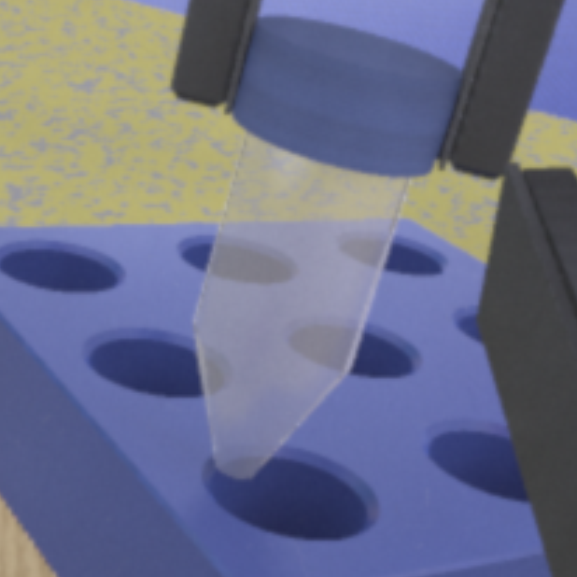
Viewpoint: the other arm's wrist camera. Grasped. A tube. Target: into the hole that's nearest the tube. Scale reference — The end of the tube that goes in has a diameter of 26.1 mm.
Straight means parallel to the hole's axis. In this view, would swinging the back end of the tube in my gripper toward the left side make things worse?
No
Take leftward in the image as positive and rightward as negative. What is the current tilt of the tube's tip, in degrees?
4°
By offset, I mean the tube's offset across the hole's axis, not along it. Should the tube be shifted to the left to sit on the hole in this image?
No
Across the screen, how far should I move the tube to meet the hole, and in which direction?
10 mm to the right
